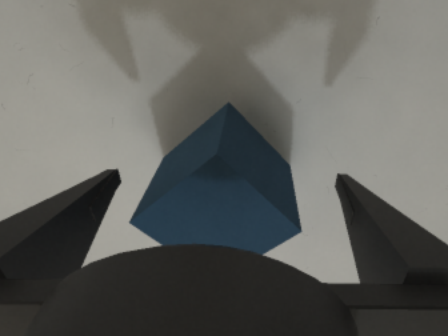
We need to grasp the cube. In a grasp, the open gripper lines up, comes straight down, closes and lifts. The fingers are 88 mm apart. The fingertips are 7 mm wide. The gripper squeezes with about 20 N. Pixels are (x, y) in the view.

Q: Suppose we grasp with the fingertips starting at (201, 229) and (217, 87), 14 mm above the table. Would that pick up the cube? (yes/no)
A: yes
